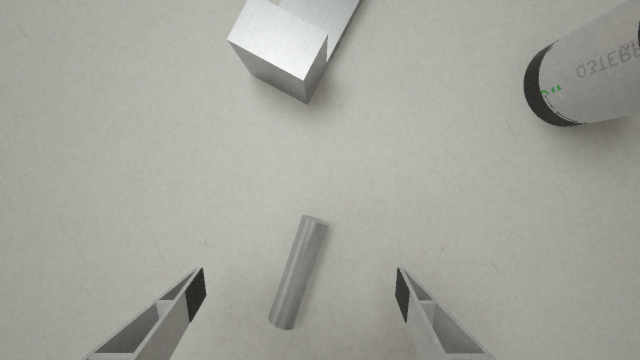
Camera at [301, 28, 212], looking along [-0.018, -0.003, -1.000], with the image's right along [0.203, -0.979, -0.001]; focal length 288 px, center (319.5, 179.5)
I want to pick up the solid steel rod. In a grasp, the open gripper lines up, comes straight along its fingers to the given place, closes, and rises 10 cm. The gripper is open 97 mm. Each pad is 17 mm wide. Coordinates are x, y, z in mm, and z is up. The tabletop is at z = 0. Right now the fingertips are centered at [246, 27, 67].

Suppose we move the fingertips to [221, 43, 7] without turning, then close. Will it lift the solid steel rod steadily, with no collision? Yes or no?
Yes
